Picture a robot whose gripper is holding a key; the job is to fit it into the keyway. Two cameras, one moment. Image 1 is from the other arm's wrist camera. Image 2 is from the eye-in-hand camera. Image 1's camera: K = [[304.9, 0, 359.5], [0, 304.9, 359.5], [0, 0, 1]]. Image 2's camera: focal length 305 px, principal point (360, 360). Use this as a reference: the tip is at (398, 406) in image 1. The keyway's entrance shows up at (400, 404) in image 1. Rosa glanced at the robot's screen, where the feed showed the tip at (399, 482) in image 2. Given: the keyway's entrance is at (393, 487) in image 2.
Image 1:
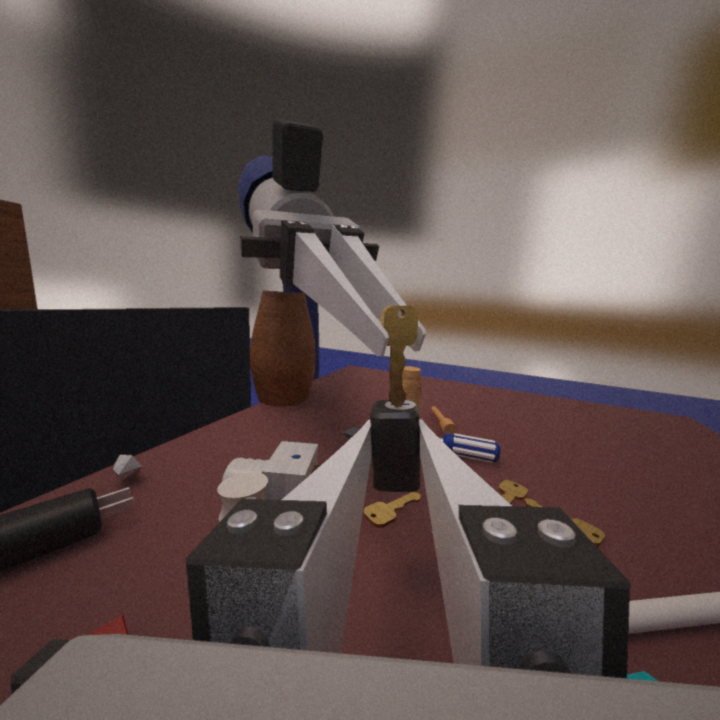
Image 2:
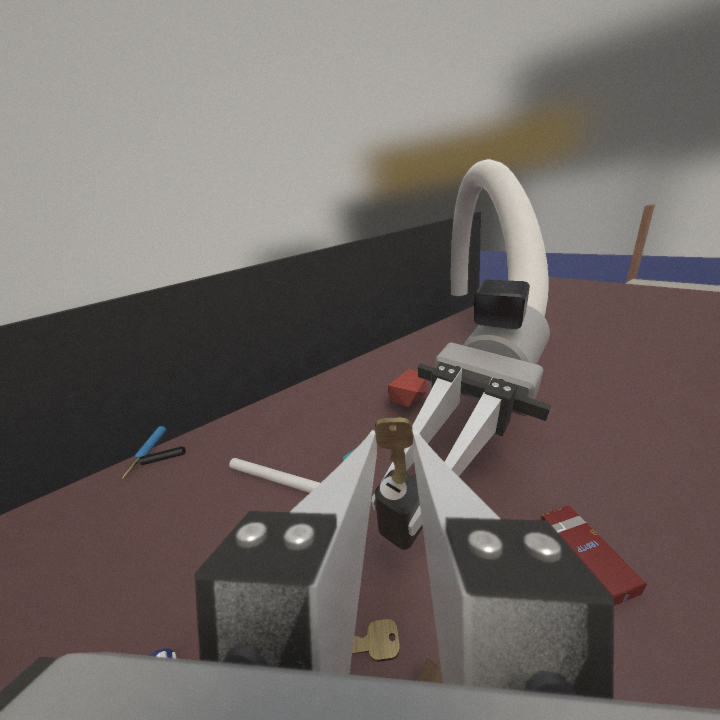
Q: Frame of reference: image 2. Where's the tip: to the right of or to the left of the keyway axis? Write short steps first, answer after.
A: Tip at (399, 482), keyway at (393, 487)
Gap along the axis ≈ 0.4 mm
Pushed straight in, it lands at (399, 482)
Its miss has a component of 6.3 px to the right
Scale that way ≈ 1.79 px/mm
Offset = 6.3 / 1.79 = 3.5 mm
So: right
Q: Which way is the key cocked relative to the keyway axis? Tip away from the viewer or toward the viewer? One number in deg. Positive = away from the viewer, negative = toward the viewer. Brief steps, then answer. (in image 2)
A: If it were straight, the key would be seen about 36° from end-on
It's seen about 36° from end-on
Its tail end leans 36 - 36 = 0°
So: 0
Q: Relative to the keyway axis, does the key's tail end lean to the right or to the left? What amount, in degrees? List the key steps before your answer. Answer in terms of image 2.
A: Tip at (399, 482)
30 mm back along its center line: (395, 445)
If it were straight, that would be at (398, 445)
The difference has a component of 3.0 px to the left
At about 1.96 px/mm, that's 3.0 / 1.96 = 1.5 mm
Its tail end leans asin(1.5 / 30) = 3° that way, so its tip points to the right
So: left, 3 deg
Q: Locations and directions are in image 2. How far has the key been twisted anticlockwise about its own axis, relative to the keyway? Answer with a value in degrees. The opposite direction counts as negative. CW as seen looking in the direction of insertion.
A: 33
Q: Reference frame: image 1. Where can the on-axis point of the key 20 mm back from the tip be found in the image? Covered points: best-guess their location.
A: (398, 365)
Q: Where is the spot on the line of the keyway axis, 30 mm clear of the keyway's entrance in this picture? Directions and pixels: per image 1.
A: (398, 344)
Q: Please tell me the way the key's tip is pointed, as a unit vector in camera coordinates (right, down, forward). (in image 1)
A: [0.00, 0.99, 0.15]
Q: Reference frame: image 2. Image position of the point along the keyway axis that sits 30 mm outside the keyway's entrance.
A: (391, 450)
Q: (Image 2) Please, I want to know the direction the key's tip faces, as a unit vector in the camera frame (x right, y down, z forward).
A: [0.14, 0.84, 0.52]
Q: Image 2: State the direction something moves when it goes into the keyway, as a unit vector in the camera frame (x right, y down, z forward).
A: [0.09, 0.84, 0.53]
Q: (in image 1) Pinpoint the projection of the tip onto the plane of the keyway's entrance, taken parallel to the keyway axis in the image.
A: (398, 407)
